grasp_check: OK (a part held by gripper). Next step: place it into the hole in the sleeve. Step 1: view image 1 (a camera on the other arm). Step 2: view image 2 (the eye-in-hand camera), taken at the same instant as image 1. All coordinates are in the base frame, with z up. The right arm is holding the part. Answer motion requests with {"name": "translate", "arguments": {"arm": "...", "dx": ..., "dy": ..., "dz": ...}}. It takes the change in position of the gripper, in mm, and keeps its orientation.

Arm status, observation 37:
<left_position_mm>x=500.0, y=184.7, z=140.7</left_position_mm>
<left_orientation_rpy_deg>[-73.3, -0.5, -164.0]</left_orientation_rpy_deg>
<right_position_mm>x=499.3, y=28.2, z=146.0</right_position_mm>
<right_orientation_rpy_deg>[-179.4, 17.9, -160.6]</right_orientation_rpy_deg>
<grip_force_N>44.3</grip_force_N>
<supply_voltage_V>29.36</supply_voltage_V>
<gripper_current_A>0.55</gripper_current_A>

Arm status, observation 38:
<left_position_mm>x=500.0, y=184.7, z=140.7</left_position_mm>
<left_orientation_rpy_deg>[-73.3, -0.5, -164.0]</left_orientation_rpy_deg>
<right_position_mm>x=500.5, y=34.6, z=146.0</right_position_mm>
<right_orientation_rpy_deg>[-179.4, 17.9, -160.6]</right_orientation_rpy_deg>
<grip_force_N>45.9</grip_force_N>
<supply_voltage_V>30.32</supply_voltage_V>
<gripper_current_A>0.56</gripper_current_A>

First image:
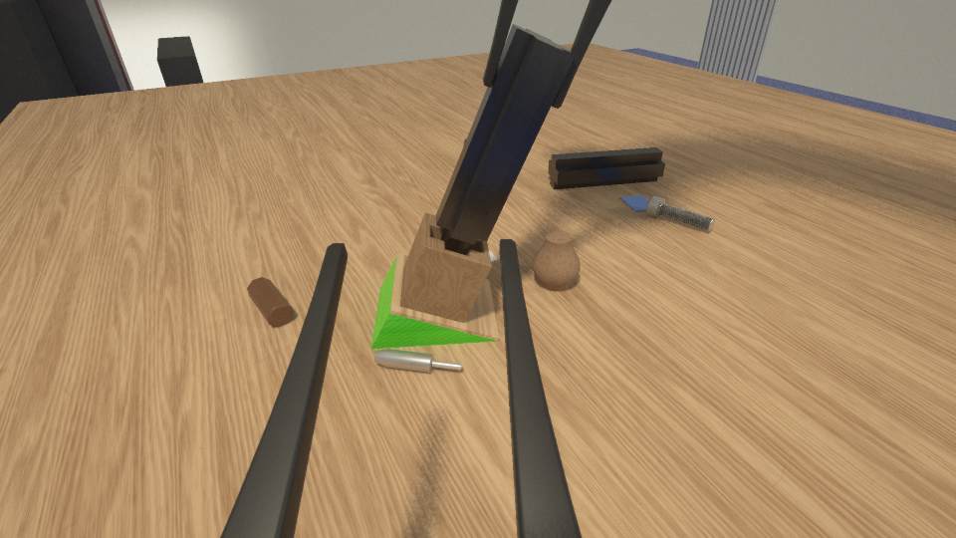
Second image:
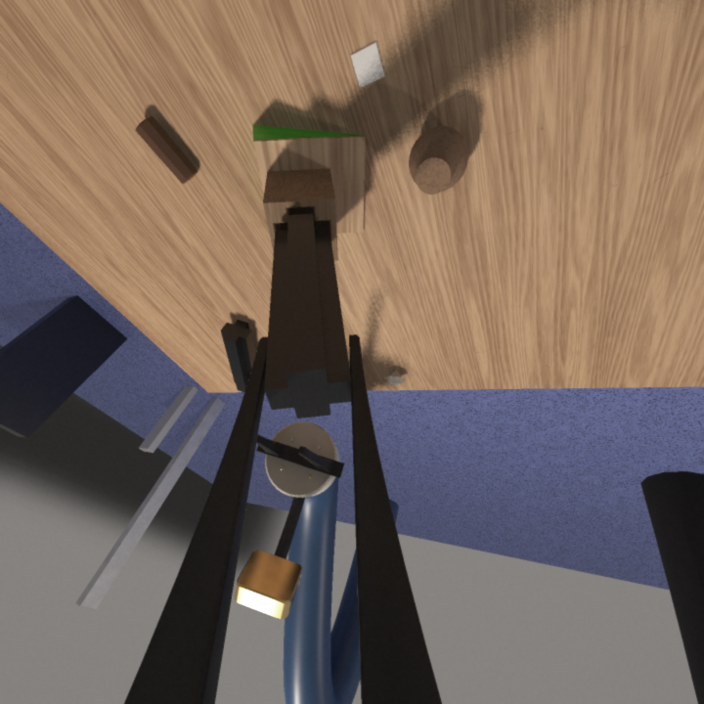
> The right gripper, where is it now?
x=500.5, y=34.6, z=146.0
